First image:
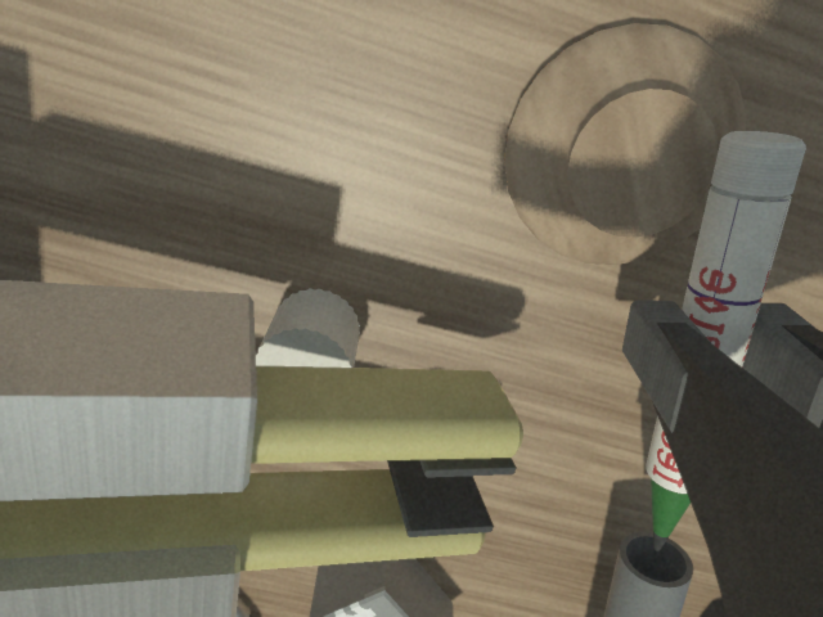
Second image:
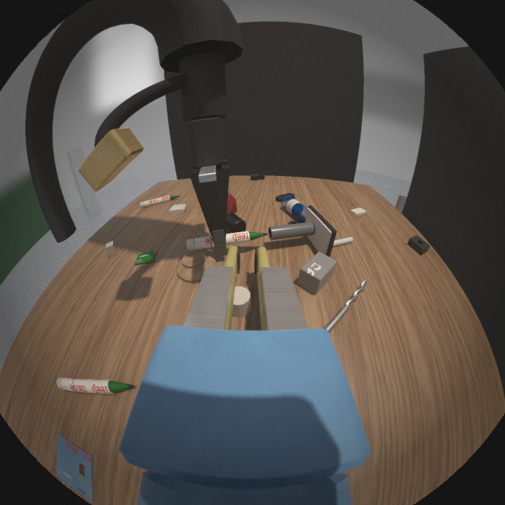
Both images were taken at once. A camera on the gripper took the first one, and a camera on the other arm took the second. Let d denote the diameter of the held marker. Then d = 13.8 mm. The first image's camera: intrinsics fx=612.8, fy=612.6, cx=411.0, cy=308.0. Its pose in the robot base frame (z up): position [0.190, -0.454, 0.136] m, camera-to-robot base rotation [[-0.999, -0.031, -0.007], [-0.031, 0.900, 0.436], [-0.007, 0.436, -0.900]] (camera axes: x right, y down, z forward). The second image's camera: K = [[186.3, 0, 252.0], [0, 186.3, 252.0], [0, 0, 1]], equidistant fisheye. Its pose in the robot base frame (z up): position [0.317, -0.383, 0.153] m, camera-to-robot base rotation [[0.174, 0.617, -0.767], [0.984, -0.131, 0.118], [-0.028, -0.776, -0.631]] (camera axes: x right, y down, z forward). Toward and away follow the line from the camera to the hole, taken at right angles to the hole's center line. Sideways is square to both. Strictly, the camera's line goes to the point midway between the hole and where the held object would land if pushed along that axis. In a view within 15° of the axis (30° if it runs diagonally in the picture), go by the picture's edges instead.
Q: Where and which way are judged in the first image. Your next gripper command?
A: It's lined up and straight, so guide it straight in.
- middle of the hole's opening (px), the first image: (655, 558)
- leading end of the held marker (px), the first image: (657, 548)
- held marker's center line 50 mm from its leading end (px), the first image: (700, 381)
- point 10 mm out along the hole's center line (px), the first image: (663, 529)
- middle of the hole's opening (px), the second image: (270, 233)
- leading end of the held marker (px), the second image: (267, 233)
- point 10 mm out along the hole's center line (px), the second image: (262, 234)
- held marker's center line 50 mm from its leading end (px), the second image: (228, 239)
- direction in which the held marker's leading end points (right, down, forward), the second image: [0.98, -0.14, 0.13]
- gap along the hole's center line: 0.003 m
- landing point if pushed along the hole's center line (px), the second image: (270, 233)
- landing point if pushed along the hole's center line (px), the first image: (654, 557)
